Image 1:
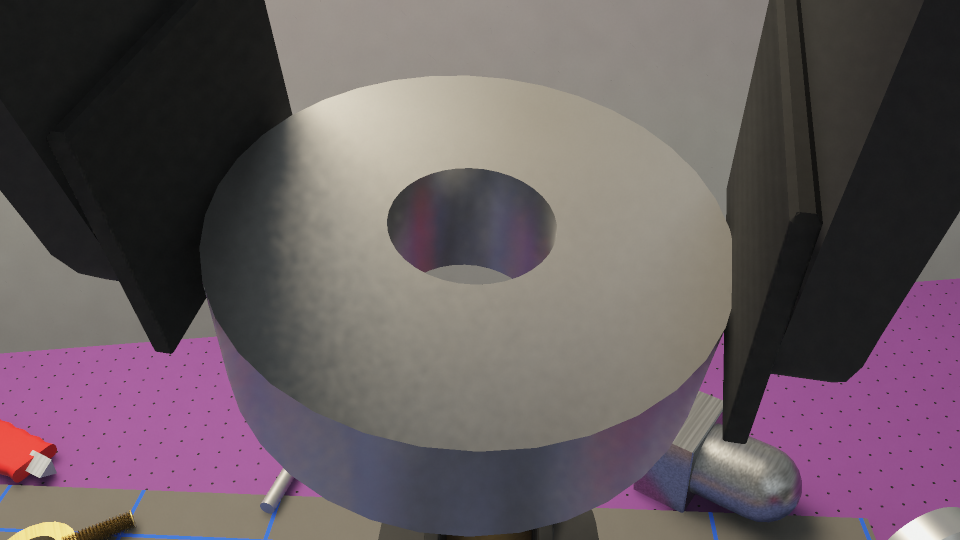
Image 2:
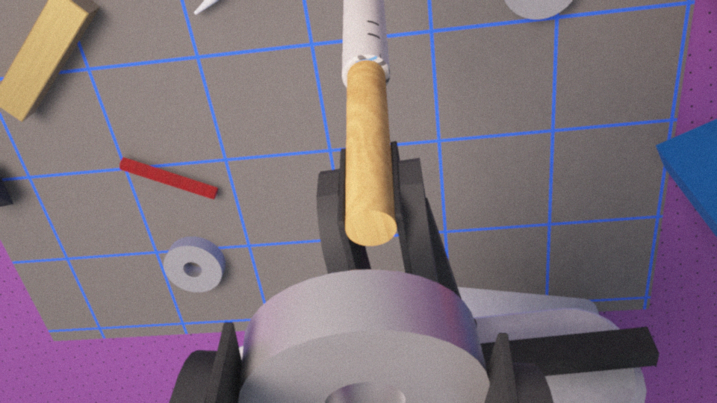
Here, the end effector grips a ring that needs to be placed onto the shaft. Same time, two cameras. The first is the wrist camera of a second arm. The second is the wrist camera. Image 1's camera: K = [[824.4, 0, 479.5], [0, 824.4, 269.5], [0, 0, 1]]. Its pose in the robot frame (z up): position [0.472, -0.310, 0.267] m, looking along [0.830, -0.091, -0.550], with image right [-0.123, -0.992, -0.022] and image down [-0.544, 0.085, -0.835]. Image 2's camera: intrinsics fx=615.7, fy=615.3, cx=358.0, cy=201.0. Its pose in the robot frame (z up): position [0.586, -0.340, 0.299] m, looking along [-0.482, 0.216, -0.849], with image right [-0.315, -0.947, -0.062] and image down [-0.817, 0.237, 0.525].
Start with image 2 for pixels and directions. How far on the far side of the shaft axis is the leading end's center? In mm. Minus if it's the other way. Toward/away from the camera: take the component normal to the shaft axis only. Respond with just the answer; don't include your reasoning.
0.9
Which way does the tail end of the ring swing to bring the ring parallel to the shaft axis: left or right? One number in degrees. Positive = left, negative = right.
3
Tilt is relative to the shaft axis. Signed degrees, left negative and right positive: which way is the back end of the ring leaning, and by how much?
+3°
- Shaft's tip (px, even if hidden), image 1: (490, 472)
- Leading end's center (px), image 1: (465, 318)
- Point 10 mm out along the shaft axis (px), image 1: (492, 413)
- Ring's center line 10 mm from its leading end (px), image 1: (472, 222)
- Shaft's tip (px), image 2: (370, 228)
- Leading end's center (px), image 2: (360, 343)
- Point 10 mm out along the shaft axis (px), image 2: (372, 271)
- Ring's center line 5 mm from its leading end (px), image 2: (362, 372)
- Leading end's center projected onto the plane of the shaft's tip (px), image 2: (359, 232)
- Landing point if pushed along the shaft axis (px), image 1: (467, 476)
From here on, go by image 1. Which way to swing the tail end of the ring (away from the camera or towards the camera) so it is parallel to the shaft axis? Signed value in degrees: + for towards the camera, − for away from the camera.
0
